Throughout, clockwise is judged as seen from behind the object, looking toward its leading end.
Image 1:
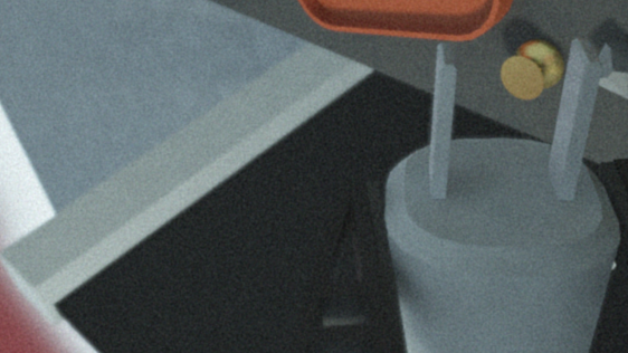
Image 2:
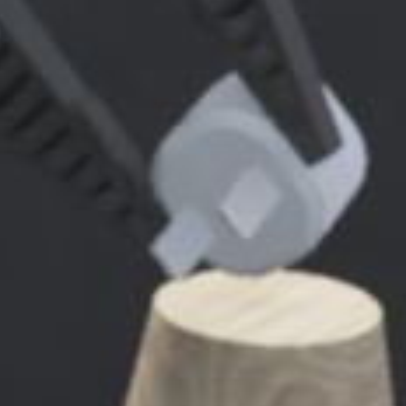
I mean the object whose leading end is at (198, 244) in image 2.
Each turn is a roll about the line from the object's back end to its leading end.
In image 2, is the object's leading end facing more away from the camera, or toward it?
toward
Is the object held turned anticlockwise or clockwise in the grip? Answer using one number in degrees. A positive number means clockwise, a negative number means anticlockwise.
-9.0
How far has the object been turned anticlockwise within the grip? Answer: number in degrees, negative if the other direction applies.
9.0
